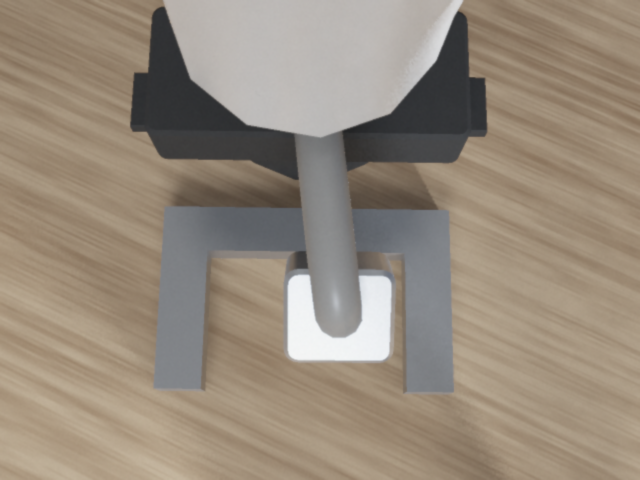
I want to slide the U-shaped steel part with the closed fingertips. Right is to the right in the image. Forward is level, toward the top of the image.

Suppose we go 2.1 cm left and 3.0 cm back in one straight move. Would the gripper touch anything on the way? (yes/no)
yes
